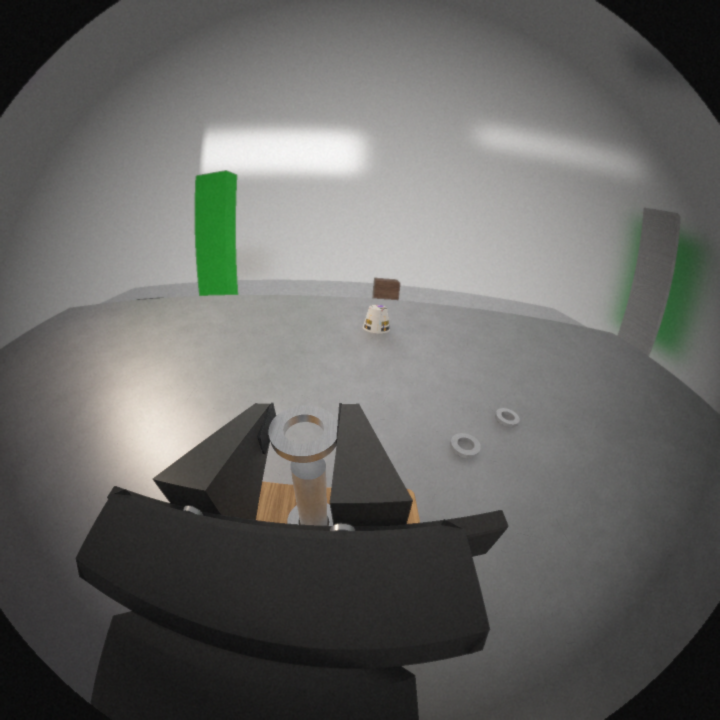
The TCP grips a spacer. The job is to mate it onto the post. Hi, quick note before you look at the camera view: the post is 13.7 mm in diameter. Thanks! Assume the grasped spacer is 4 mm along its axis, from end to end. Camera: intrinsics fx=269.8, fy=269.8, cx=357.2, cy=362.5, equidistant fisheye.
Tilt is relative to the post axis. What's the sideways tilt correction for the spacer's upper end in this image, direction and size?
Right, 2°
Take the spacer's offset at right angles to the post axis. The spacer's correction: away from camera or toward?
Toward the camera.
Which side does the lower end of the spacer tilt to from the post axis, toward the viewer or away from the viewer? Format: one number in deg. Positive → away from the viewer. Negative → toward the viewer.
+4
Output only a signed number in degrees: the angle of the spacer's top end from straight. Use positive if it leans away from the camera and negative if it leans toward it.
-4
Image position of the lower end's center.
[304, 435]
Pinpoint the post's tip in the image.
[308, 465]
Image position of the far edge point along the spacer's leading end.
[302, 412]
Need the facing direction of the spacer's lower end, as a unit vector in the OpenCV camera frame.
[-0.04, 0.85, 0.53]
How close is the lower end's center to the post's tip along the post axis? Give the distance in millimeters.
7.9 mm
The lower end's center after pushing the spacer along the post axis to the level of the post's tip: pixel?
[305, 449]
